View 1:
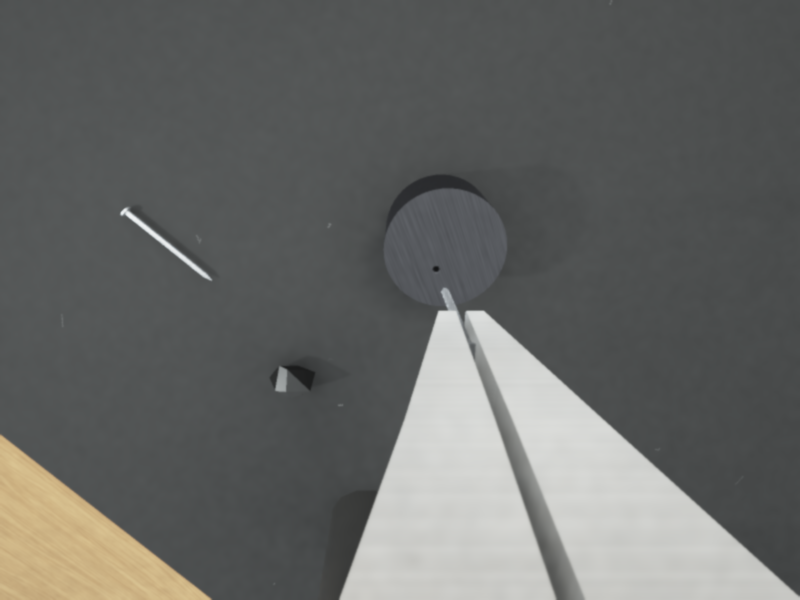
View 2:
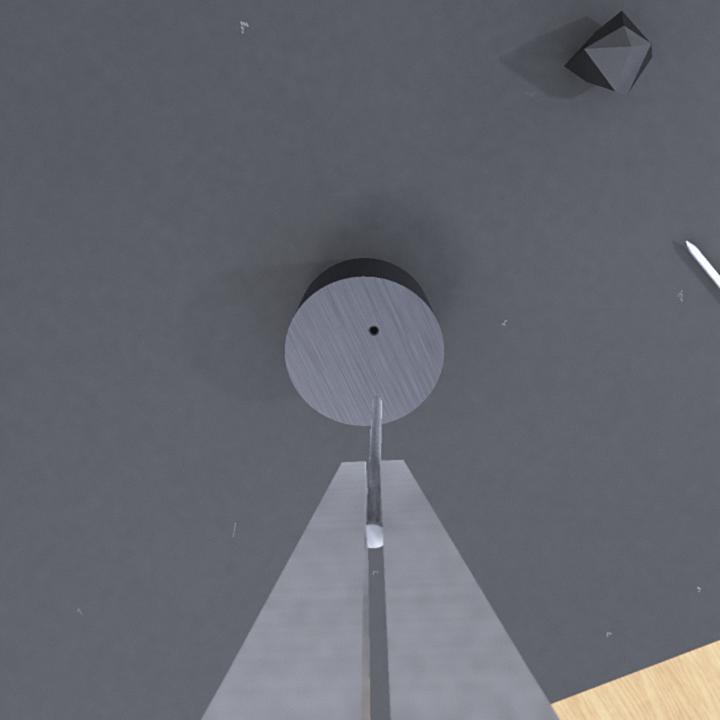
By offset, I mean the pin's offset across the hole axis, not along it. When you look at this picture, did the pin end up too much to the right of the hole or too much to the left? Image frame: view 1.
right
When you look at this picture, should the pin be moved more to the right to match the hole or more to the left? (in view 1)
left
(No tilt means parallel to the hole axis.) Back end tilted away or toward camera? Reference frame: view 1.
toward
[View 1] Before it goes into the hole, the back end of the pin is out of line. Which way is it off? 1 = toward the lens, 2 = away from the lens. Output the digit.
1
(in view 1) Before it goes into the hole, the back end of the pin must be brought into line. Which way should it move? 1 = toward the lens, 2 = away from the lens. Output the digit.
2
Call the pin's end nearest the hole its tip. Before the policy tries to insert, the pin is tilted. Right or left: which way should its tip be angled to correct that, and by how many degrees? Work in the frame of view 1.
Right, 4 degrees
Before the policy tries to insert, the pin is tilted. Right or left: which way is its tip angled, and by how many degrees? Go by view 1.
Left, 4 degrees
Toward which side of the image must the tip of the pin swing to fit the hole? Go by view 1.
Right
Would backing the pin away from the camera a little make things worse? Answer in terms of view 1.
No
